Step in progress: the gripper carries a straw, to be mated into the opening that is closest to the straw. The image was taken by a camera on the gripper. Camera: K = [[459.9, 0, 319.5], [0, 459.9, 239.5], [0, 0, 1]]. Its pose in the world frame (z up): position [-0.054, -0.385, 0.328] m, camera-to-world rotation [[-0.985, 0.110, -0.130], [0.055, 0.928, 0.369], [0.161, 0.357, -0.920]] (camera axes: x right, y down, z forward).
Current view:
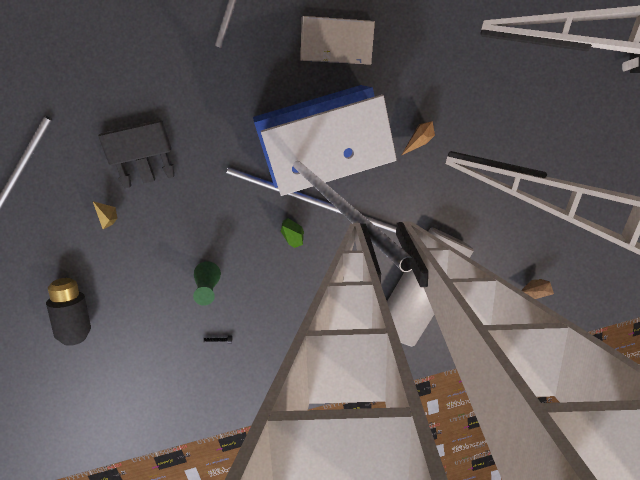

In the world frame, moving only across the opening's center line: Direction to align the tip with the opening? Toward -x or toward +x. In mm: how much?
0 mm

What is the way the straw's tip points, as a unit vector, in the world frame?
[0.11, 0.00, -0.99]

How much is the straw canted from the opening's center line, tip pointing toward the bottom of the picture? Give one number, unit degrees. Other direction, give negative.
0

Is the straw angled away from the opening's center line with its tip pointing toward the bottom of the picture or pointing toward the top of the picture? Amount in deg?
0°

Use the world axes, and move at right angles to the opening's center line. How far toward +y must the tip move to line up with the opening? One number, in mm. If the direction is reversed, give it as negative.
3

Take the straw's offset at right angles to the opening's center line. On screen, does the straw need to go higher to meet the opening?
No

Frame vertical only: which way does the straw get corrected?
Toward the bottom

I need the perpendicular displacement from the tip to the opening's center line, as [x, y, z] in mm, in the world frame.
[0.1, 3.2, 0.0]

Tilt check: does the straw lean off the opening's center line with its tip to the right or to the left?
Left

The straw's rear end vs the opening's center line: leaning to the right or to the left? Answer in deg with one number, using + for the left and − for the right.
-6
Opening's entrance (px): (297, 169)
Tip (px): (297, 164)
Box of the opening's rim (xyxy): [291, 163, 302, 174]
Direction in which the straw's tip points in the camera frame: [-0.26, -0.35, 0.90]
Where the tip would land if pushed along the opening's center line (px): (296, 163)
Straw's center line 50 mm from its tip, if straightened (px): (309, 186)
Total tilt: 6°
